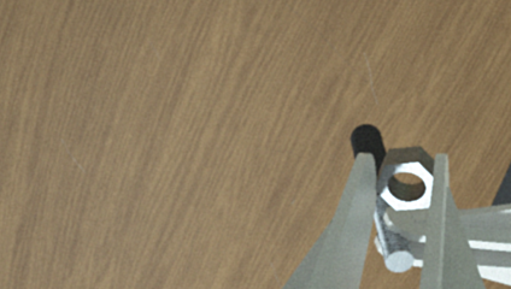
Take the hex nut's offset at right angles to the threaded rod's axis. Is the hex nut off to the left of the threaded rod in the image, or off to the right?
It's off to the right.
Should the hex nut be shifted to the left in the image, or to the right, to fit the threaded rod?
It should be shifted to the left.
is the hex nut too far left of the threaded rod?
no
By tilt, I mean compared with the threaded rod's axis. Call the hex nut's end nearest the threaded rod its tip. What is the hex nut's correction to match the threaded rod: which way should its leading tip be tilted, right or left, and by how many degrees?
Left, 18 degrees
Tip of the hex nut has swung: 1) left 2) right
2
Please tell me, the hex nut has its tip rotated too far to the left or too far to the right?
Too far to the right.
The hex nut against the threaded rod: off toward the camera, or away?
toward the camera
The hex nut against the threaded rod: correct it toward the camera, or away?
away
